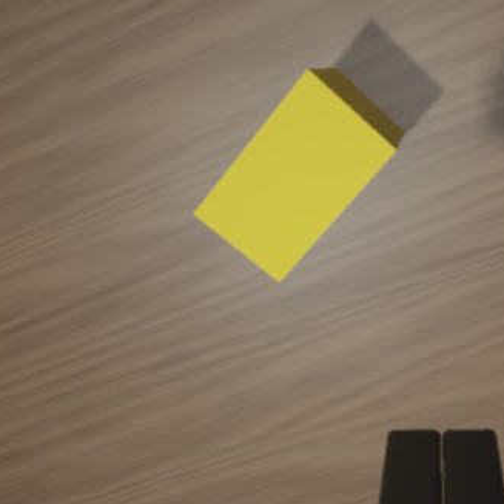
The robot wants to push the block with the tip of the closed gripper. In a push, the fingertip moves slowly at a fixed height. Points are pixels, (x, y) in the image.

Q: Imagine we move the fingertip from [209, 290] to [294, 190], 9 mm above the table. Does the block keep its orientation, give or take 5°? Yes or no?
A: Yes
